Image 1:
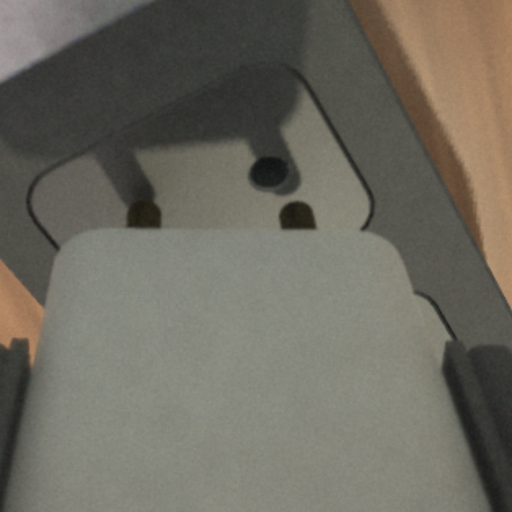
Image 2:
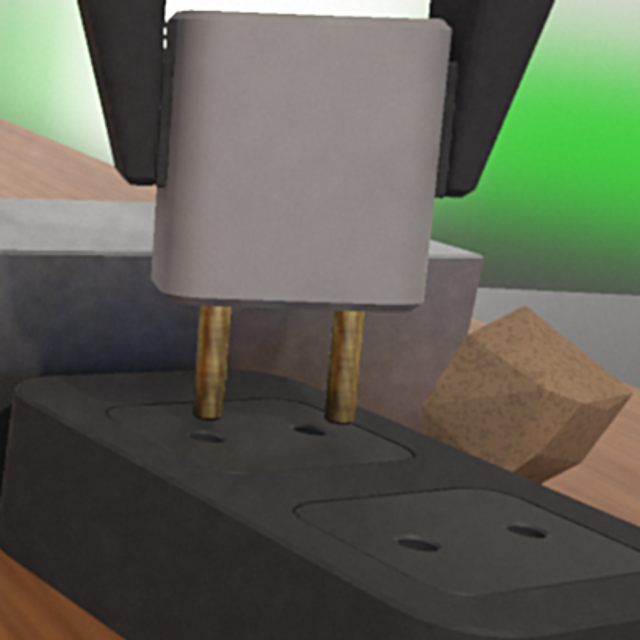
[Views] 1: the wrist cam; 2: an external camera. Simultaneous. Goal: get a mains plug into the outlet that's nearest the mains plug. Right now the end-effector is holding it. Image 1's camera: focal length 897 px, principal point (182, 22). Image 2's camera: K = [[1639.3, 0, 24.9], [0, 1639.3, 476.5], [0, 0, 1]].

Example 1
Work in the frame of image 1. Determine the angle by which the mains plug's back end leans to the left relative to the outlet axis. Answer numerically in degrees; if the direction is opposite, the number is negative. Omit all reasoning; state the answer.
4

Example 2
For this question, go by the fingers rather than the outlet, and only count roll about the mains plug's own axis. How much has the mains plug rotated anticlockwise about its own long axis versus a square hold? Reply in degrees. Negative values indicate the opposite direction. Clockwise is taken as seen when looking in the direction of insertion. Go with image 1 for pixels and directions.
0

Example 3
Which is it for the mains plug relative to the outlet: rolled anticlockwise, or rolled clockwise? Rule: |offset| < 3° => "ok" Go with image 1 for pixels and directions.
clockwise

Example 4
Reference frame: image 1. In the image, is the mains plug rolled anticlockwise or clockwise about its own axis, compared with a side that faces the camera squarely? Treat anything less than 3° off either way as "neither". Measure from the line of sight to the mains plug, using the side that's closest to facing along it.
clockwise

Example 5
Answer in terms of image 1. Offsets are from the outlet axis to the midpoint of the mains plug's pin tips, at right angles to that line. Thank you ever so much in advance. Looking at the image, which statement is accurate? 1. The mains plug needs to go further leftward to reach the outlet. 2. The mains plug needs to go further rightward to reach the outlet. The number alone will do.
1

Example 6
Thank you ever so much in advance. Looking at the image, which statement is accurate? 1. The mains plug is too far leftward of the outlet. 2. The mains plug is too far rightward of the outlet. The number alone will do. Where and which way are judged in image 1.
2

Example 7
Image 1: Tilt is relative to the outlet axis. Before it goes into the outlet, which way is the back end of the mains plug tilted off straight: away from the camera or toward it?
The back end is tilted 4° toward the camera.

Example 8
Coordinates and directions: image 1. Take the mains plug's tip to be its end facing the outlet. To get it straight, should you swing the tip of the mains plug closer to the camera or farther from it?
closer
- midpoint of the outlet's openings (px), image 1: (204, 206)
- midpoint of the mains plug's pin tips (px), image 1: (220, 212)
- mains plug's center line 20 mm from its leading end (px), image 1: (227, 324)
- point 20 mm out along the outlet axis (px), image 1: (222, 323)
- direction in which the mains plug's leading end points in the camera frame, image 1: [0.00, -0.39, 0.92]
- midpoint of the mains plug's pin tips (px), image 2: (273, 420)
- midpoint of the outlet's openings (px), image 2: (259, 432)
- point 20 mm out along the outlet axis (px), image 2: (282, 296)
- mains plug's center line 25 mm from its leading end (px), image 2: (287, 245)
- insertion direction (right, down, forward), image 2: [-0.12, 0.94, 0.31]
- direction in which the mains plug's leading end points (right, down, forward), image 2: [-0.04, 0.97, 0.26]
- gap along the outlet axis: 2.0 mm
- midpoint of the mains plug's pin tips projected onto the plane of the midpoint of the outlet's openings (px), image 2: (271, 433)
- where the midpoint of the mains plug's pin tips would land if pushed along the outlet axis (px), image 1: (218, 203)
